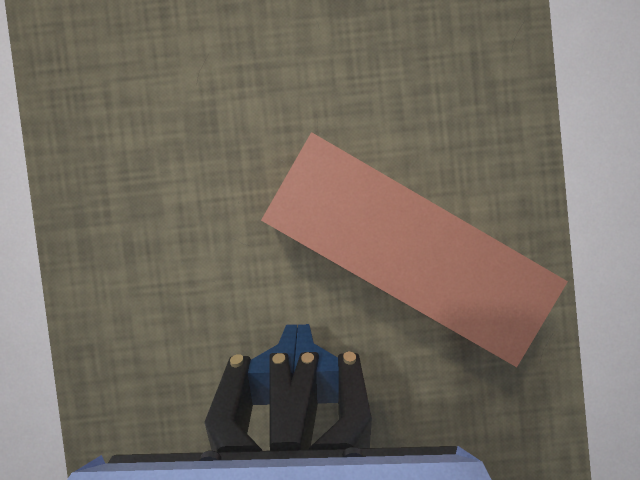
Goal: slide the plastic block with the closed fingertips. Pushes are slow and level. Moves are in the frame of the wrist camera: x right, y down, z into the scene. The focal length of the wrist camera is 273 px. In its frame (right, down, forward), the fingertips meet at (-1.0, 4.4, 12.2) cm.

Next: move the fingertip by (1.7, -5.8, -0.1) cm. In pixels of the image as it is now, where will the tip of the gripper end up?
(336, 209)

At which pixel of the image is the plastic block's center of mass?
(405, 249)

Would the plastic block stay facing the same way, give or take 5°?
No
